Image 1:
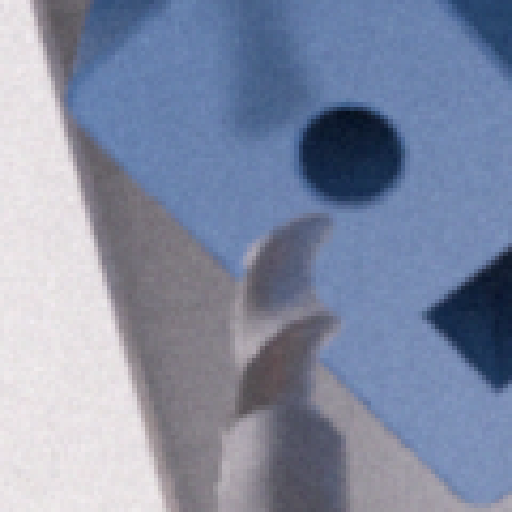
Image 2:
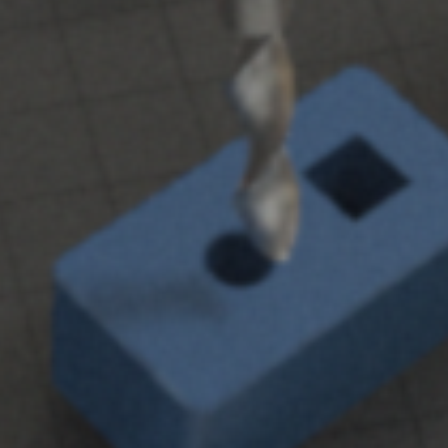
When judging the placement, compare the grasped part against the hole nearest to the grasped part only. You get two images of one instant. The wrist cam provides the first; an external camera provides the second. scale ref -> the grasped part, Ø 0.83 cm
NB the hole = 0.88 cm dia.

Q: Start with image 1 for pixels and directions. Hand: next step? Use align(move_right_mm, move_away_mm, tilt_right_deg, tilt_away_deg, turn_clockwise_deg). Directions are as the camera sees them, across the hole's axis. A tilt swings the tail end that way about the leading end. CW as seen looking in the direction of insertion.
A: align(4.5, -3.1, -1, 6, 0)
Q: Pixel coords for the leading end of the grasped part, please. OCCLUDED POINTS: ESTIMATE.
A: x=290, y=244
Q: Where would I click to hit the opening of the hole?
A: x=350, y=157
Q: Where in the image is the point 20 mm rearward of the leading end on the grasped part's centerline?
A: x=288, y=339
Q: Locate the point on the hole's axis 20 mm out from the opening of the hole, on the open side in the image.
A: x=347, y=265
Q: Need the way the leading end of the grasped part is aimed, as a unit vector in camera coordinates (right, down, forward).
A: [-0.03, -0.50, 0.86]
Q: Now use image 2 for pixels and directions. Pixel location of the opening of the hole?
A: x=239, y=257
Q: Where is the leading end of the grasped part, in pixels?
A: x=267, y=238
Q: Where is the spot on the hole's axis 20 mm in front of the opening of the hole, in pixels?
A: x=249, y=158
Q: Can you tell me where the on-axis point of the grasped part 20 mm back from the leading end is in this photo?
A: x=261, y=132
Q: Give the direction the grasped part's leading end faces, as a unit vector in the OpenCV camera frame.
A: [0.08, 0.59, 0.80]
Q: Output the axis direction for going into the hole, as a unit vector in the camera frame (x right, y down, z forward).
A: [-0.02, 0.57, 0.82]
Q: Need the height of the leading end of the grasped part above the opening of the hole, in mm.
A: 10.5
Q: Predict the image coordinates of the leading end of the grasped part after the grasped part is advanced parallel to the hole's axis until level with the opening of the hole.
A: x=261, y=288
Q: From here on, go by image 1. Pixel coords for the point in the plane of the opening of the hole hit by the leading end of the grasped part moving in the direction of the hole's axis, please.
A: x=294, y=188
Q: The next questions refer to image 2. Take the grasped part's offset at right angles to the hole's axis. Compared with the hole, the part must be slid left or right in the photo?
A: Left
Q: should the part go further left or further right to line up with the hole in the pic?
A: further left
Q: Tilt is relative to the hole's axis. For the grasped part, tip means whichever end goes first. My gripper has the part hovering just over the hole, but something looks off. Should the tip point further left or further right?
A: Further left.
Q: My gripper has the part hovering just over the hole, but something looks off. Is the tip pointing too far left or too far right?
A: Too far right.
